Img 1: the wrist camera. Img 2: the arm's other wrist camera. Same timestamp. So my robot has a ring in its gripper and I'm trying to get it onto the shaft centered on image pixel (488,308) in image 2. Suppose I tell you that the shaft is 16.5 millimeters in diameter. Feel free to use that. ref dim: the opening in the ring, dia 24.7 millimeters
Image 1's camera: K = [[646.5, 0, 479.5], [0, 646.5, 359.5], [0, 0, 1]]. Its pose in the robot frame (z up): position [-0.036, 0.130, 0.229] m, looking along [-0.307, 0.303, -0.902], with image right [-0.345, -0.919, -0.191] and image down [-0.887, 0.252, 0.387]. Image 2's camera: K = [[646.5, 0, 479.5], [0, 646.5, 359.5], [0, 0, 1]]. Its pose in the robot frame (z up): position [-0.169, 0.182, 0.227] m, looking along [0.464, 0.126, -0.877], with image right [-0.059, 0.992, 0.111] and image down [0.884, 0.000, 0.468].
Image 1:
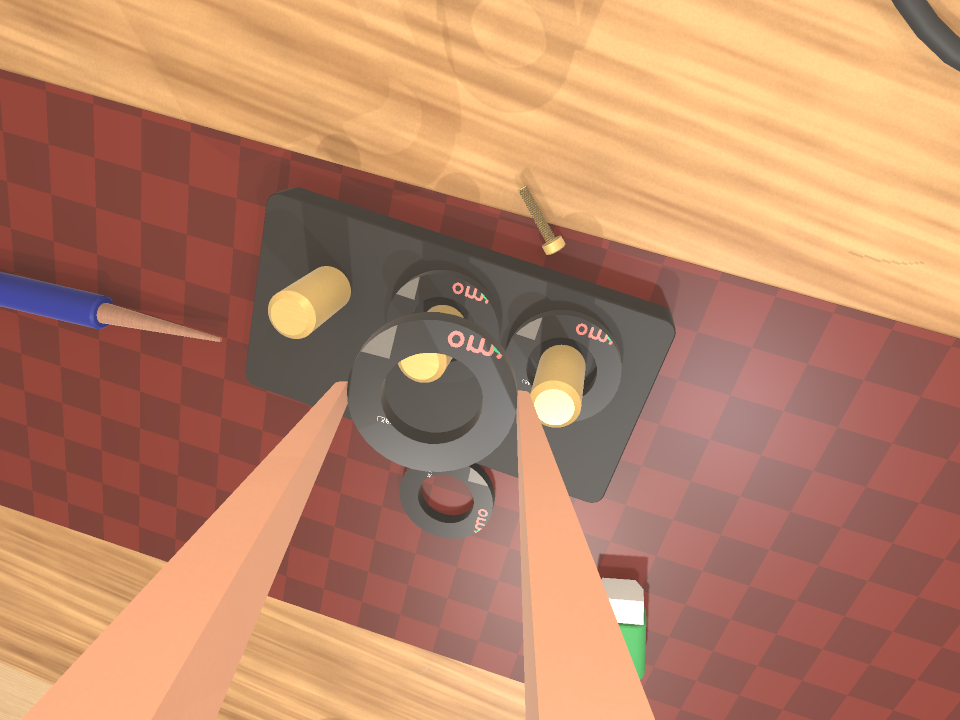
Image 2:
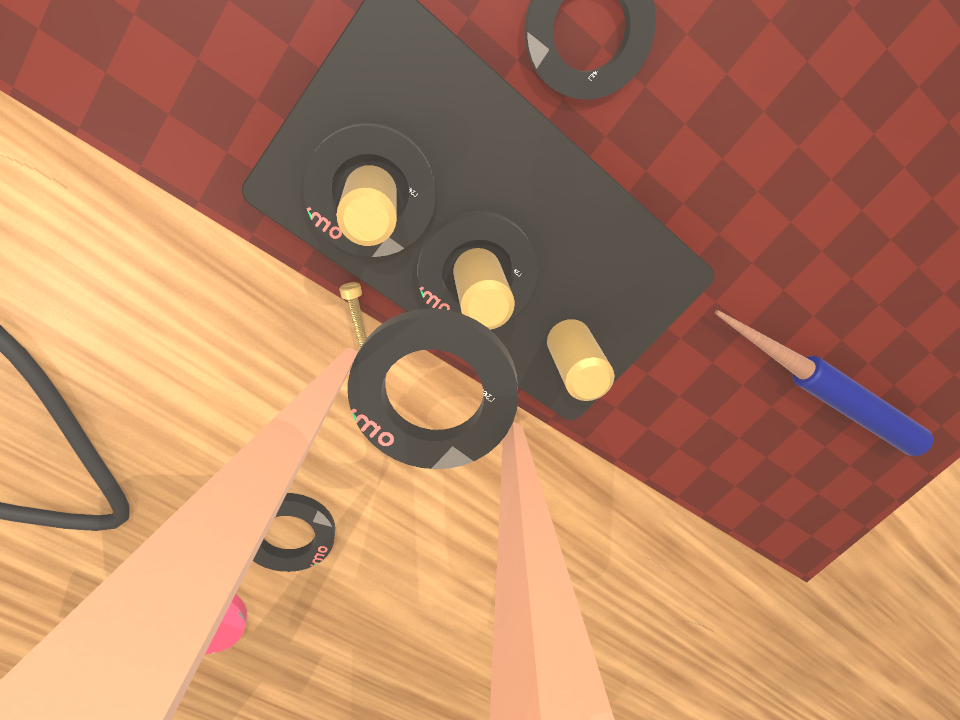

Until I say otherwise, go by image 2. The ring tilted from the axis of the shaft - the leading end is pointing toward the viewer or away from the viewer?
away

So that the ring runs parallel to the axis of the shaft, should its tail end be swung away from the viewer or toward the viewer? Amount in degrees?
6 degrees away

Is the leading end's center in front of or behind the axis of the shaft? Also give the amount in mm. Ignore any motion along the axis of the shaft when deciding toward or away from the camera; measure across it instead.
0.2 mm behind

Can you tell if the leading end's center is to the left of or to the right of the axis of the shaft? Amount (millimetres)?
18.5 mm left

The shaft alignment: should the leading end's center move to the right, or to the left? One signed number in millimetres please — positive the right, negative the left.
+18.5

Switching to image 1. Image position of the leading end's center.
(434, 389)

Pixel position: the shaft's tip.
(419, 361)

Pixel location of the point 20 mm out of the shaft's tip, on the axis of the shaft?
(400, 388)

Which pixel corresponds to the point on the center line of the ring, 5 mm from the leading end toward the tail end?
(432, 398)

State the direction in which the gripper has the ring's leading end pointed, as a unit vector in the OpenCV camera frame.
[0.03, -0.40, 0.91]

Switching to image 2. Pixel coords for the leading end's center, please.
(434, 386)

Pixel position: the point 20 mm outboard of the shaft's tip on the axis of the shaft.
(497, 336)

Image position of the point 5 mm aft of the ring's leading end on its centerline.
(432, 395)

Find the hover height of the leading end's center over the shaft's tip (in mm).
39.3

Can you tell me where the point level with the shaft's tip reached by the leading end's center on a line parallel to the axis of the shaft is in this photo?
(428, 320)

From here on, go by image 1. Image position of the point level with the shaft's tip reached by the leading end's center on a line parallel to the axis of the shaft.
(467, 333)
